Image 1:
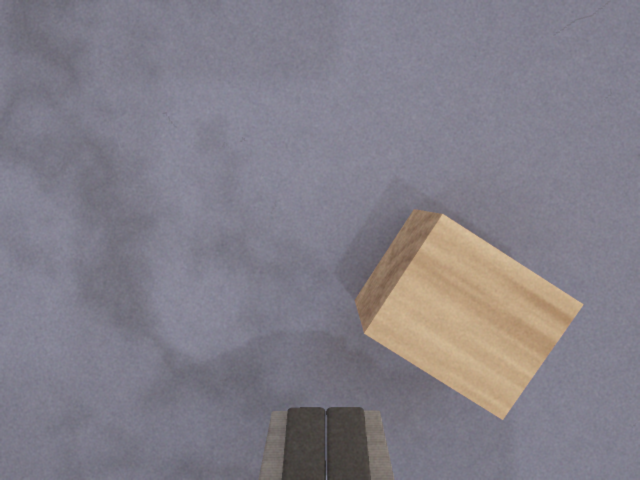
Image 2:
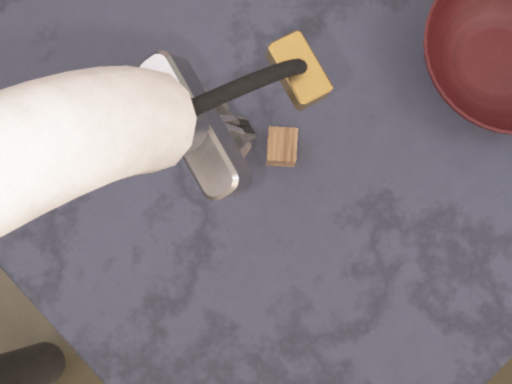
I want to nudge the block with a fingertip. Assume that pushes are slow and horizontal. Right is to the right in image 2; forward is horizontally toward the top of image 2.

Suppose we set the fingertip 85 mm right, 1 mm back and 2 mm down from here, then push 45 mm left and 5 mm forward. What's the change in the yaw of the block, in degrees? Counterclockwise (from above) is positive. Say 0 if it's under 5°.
52
